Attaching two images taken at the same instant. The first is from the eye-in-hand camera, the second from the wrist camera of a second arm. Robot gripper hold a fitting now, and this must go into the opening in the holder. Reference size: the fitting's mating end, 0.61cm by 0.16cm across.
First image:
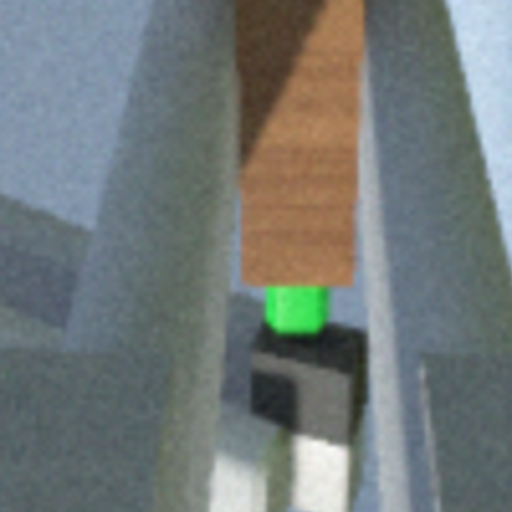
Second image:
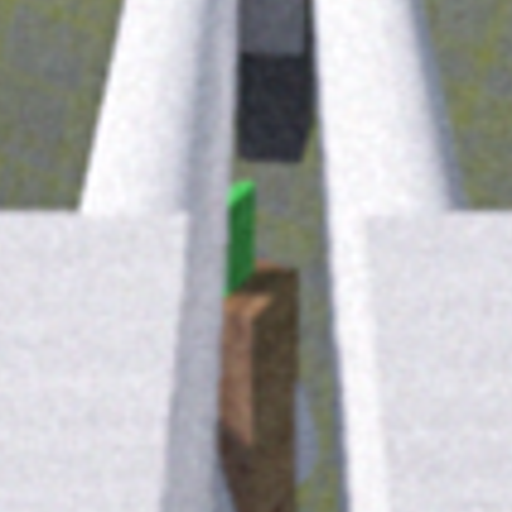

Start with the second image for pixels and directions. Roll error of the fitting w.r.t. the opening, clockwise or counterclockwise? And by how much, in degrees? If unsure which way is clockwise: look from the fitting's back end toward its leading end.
Counterclockwise, 19°
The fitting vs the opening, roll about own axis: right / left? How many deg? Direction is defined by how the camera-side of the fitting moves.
Left, 19°
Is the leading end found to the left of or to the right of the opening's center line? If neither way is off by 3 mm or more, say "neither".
Left
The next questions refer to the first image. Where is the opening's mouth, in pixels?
[310, 337]
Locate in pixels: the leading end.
[297, 323]
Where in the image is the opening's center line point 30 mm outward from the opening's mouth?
[313, 104]
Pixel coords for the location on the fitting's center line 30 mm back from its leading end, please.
[299, 77]
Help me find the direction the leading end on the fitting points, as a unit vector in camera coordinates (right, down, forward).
[-0.01, 0.78, 0.63]
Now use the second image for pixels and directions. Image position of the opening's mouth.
[277, 139]
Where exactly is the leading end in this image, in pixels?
[233, 193]
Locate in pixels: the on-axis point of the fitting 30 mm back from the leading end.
[234, 449]
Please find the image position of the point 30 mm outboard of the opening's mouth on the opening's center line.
[275, 403]
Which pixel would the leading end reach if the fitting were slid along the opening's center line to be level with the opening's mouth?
[233, 136]
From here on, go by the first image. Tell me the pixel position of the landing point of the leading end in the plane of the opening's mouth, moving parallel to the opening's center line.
[297, 367]
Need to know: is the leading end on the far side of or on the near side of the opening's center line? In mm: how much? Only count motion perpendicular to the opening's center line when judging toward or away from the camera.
Near side, 4.0 mm
